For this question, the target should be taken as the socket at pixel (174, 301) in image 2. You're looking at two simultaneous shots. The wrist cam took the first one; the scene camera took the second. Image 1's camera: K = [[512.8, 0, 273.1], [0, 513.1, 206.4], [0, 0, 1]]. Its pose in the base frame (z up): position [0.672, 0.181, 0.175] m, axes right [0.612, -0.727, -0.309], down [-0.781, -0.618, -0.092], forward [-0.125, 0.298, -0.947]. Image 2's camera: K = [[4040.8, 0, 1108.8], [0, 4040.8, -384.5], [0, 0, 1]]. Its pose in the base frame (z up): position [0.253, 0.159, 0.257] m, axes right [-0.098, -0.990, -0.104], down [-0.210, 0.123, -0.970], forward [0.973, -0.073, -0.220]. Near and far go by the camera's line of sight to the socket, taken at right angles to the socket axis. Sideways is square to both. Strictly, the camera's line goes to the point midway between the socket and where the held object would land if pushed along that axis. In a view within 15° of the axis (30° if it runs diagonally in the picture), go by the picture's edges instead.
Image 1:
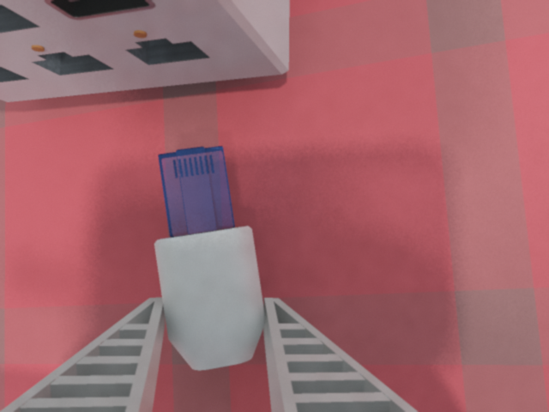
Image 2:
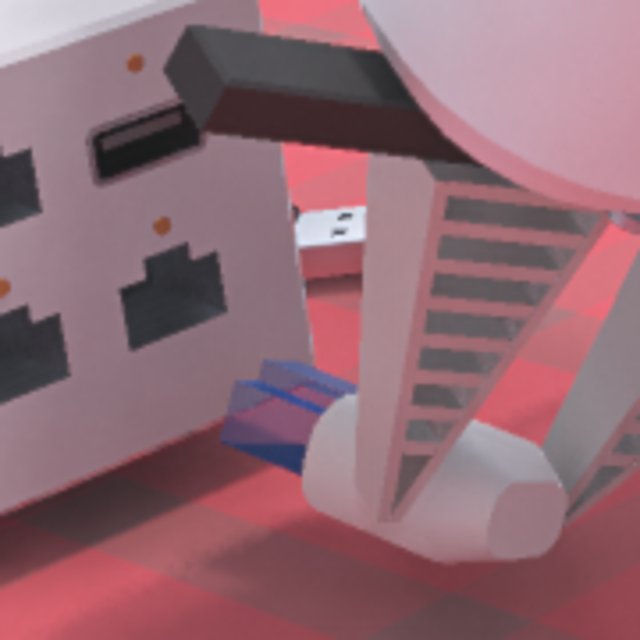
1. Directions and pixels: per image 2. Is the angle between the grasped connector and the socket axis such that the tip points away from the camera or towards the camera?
Towards
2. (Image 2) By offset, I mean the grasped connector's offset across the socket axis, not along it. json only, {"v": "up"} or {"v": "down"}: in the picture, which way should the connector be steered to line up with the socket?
{"v": "up"}
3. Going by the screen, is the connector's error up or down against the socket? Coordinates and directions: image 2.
The error is down on the screen.
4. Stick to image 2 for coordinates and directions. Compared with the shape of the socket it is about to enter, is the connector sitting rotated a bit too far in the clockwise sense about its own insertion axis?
Yes
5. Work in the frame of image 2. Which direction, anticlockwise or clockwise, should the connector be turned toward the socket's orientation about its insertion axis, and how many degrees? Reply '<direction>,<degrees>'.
anticlockwise,24
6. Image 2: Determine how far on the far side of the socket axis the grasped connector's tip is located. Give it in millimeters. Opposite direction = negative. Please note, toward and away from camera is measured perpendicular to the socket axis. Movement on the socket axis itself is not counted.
6
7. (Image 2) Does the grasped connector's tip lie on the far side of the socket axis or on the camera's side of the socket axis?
Far side
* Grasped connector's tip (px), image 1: x=191, y=152
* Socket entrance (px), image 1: x=168, y=53
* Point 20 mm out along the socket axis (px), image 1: x=164, y=170
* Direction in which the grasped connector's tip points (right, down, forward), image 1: [-0.15, -0.99, 0.02]
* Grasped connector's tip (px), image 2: x=265, y=410
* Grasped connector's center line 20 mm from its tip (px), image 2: x=397, y=465
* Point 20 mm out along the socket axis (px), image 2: x=277, y=340
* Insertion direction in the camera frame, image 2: [-0.70, -0.08, 0.71]
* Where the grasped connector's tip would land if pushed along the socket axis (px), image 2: x=187, y=379
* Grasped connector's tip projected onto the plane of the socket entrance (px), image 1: x=193, y=72
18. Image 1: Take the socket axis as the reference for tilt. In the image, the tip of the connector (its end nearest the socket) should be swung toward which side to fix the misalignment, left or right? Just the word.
right
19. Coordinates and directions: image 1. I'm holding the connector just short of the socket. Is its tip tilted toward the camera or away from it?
Toward the camera.
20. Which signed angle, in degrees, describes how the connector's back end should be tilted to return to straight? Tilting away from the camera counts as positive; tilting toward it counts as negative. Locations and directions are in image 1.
-2°
